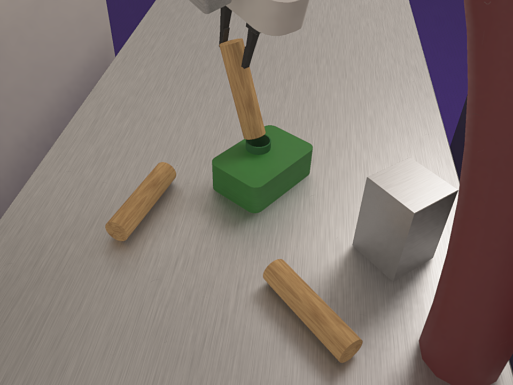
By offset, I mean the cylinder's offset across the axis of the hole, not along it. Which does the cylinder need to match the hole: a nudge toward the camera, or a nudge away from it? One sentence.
It needs a nudge toward the camera.
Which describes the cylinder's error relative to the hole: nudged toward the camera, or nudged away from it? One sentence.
It's nudged away from the camera.
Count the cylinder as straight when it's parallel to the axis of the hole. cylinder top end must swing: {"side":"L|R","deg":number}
{"side":"R","deg":15}
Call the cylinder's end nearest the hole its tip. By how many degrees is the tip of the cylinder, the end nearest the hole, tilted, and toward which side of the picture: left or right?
15° to the right
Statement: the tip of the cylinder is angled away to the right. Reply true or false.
true
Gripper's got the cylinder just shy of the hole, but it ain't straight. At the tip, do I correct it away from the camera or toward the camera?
Away
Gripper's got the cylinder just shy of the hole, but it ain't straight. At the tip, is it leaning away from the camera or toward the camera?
Toward
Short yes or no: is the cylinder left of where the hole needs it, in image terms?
Yes
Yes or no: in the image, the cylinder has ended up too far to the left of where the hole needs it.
Yes
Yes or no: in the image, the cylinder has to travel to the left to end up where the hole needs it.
No
